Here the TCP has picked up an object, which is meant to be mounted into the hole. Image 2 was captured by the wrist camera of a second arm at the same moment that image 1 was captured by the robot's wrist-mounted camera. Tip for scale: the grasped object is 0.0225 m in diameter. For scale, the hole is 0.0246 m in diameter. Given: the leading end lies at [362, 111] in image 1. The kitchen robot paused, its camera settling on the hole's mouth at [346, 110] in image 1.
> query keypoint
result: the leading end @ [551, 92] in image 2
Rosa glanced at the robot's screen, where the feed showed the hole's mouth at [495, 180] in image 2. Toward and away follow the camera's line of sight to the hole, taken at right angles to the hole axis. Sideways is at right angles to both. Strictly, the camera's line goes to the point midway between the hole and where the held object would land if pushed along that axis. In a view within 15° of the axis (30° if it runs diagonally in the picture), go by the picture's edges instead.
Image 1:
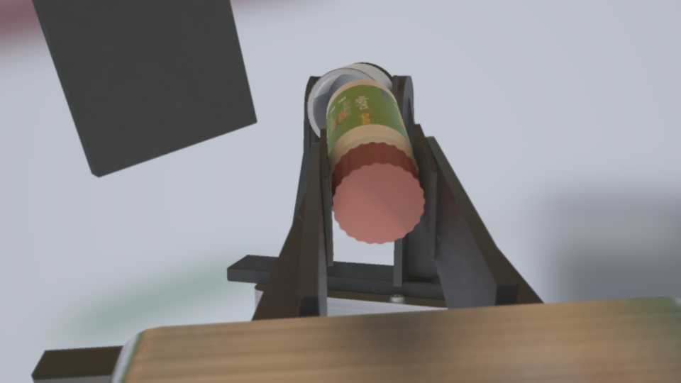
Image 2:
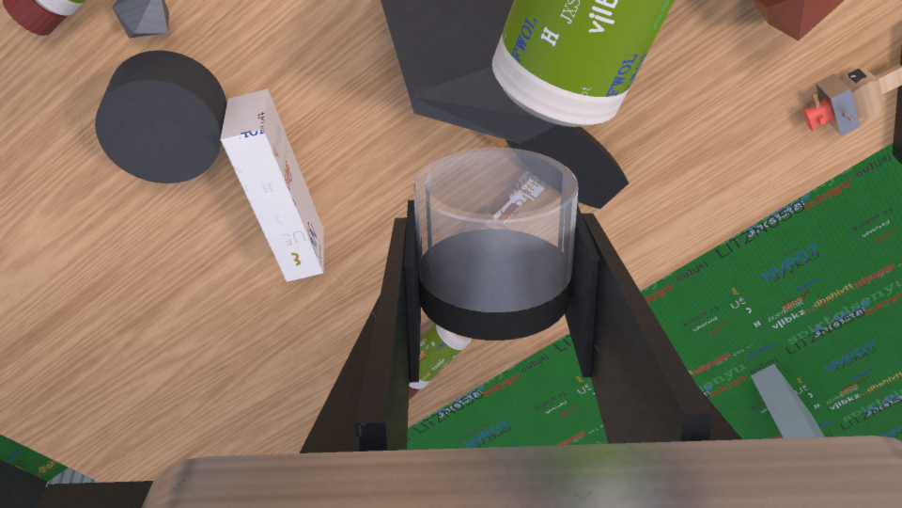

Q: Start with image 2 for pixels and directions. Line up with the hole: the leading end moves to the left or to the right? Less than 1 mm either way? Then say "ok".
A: Left

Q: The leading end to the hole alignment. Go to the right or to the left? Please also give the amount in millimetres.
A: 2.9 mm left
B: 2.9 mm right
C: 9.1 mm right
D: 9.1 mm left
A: D

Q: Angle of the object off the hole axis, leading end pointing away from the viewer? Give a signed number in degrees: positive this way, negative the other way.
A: +11

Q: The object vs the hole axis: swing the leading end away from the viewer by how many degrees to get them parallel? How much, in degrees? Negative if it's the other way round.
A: -11

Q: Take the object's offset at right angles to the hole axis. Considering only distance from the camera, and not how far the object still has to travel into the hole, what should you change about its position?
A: Move it closer to the camera

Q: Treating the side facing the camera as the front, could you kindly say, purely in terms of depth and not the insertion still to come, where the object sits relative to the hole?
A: Behind it

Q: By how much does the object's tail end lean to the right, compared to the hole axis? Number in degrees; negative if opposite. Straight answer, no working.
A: +18

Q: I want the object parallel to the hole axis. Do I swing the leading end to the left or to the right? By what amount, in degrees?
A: 18° right
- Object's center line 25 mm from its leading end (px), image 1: [367, 143]
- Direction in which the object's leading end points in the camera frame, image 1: [-0.04, -0.47, 0.88]
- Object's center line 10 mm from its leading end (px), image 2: [574, 40]
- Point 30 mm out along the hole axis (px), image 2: [497, 7]
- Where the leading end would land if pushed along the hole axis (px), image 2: [547, 174]
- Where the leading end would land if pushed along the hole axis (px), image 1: [373, 104]

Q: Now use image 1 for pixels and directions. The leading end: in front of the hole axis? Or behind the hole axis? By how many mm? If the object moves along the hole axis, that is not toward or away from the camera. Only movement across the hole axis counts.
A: 9.1 mm in front
